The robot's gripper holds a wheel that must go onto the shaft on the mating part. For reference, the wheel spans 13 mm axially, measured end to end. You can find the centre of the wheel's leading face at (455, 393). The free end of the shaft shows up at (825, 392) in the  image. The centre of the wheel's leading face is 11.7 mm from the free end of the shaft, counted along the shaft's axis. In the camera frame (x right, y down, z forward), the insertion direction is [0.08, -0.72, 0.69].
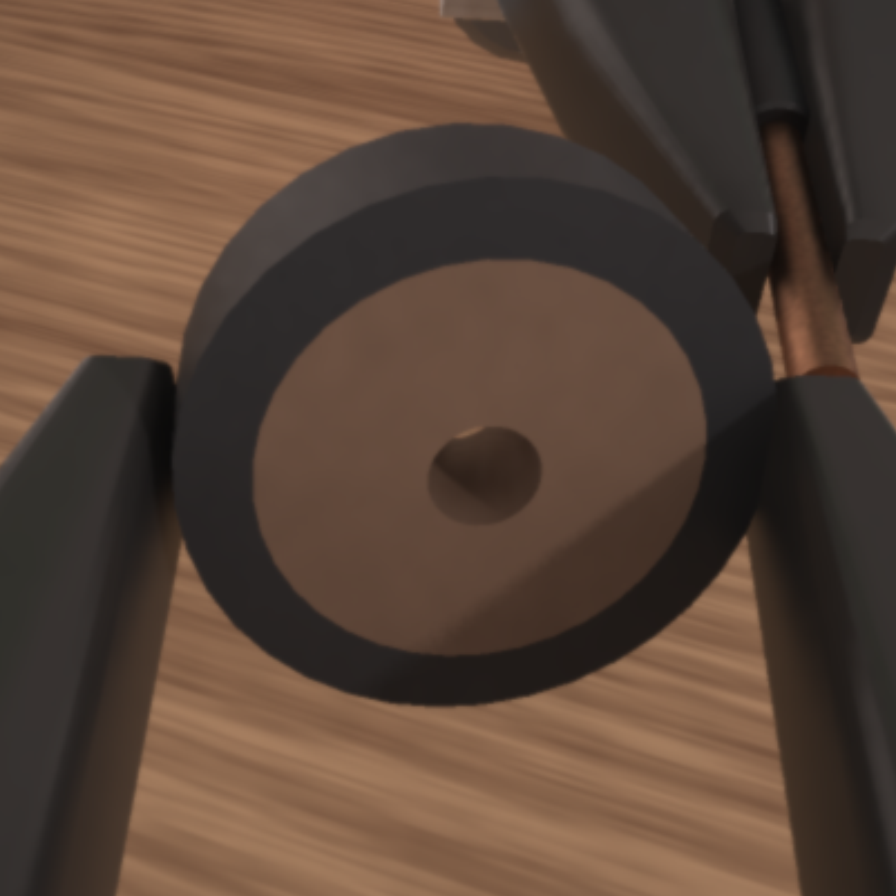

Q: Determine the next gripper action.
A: Tilt the wheel's tail end 16° left and 12° away from the camera, pivoting on its leading end. Shift the wheel 3.1 cm right and 1.3 cm away from the camera. Then slide it straight on.
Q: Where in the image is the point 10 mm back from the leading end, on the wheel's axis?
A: (477, 456)
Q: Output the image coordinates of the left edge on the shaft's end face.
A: (789, 394)
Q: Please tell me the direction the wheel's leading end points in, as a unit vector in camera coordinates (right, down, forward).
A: [-0.16, -0.53, 0.83]
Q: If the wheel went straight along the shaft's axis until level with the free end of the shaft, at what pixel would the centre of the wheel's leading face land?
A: (464, 304)
